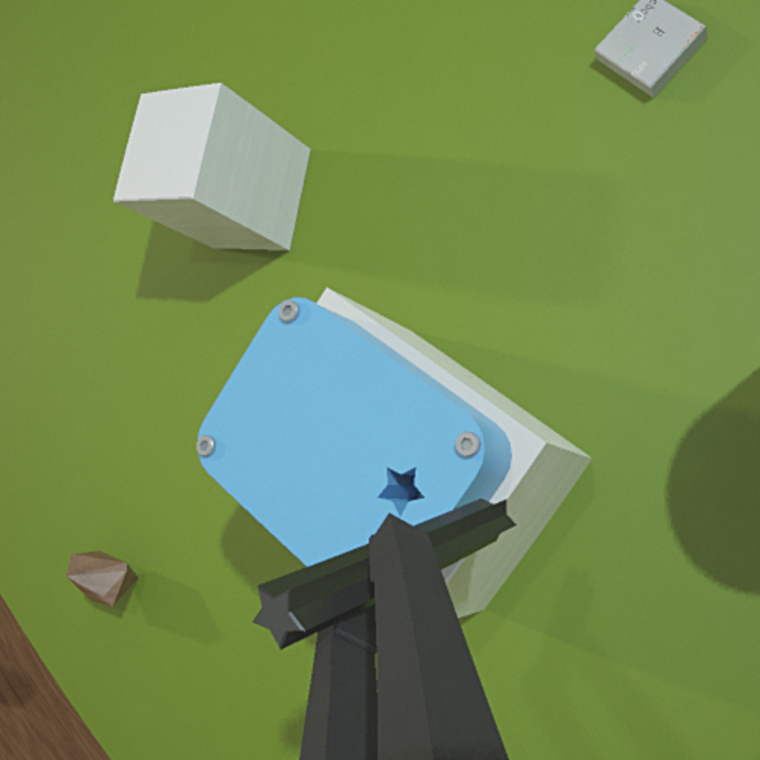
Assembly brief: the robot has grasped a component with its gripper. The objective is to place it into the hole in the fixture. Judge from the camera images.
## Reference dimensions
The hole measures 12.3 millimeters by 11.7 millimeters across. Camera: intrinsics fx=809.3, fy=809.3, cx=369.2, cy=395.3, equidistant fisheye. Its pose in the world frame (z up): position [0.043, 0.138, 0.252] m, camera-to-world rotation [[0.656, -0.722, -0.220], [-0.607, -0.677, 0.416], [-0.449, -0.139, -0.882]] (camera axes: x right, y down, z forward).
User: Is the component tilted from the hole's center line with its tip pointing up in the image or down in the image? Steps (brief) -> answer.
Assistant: Tip at [496, 517]
50 mm back along its center line: [366, 576]
If it were straight, that would be at [399, 516]
The difference has a component of 63.2 px down in the image
At about 6.18 px/mm, that's 63.2 / 6.18 = 10.2 mm
Its back end leans asin(10.2 / 50) = 12° that way, so its tip points up in the image
=> up

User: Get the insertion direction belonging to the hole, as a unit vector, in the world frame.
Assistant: [0.00, 0.00, -1.00]

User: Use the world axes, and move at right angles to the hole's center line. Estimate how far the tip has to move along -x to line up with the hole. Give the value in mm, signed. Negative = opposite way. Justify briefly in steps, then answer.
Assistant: Move down in the image ≈ -5.1 mm, along [-0.73, -0.69, 0.00]
Move farther from the camera ≈ 24.7 mm, along [-0.69, 0.73, 0.00]
x: -5.1 × -0.73 + 24.7 × -0.69 = -13.3 mm
=> 13.3

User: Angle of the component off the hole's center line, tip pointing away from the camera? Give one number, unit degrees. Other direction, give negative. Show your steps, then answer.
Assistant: Tip at [496, 517]
50 mm back along its center line: [366, 576]
If it were straight, that would be at [399, 516]
The difference has a component of 32.9 px farther from the camera
At about 5.62 px/mm, that's 32.9 / 5.62 = 5.9 mm
Its back end leans asin(5.9 / 50) = 7° that way, so its tip points closer to the camera
=> -7

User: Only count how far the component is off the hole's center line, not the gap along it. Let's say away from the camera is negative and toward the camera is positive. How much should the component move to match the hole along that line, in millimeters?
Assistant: -24.7 mm

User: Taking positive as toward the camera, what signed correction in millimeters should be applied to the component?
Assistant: -24.7 mm

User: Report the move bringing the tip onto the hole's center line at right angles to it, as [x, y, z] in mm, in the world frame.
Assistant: [-13.3, 21.5, 0.0]

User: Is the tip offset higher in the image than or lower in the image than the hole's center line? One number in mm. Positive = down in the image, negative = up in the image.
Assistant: 5.1
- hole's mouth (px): [400, 489]
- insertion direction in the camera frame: [0.45, 0.14, 0.88]
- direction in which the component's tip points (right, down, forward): [0.55, -0.07, 0.83]
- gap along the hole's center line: 3.9 mm
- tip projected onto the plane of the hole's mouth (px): [501, 517]
